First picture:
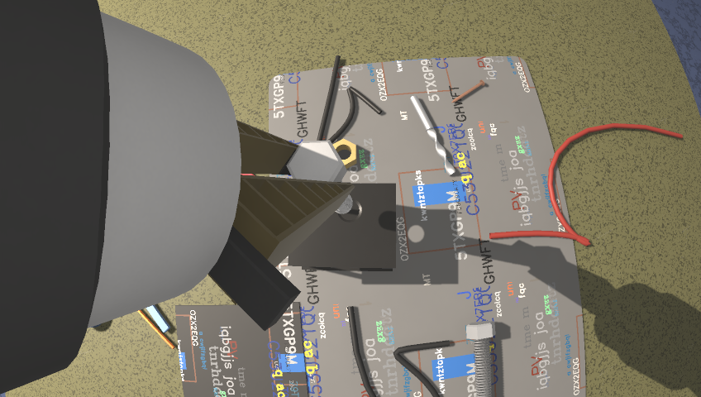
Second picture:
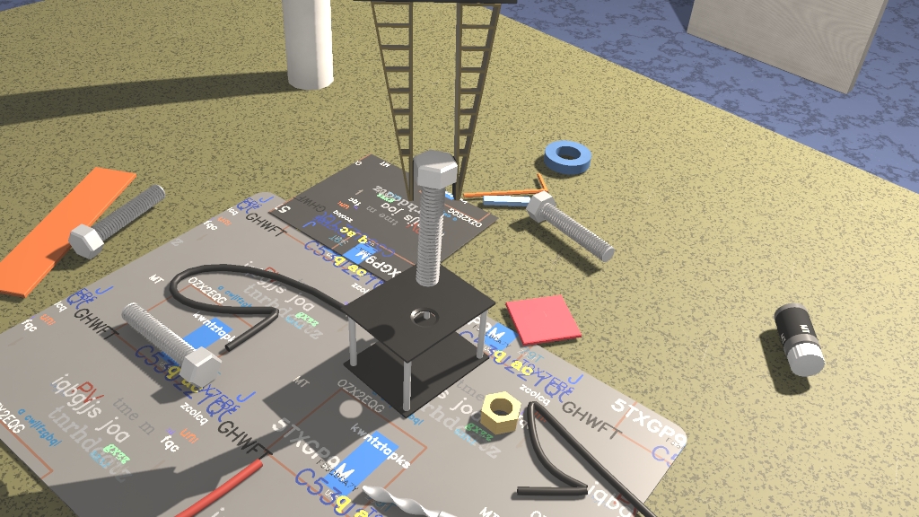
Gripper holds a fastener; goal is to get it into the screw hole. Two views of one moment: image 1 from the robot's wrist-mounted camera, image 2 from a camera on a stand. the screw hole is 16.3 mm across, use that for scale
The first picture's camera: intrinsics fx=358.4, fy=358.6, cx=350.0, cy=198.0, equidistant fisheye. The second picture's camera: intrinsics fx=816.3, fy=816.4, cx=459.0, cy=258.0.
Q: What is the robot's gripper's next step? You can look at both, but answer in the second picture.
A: Tilt the fastener's rear end 3° toward the camera, pivoting on its leading end. Shift the fastener 0.7 mm left and 3.6 mm toward the camera. Then push it straight in.
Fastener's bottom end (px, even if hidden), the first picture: (342, 203)
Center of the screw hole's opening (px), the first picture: (349, 210)
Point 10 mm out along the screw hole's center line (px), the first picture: (348, 207)
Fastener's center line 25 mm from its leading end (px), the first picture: (336, 196)
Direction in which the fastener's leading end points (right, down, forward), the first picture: [0.12, 0.22, 0.97]
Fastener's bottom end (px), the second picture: (427, 280)
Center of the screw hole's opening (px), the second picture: (424, 317)
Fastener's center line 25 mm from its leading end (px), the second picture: (429, 250)
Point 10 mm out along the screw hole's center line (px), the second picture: (425, 306)
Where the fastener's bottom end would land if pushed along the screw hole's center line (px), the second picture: (425, 313)
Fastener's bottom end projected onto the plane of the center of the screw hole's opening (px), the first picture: (345, 212)
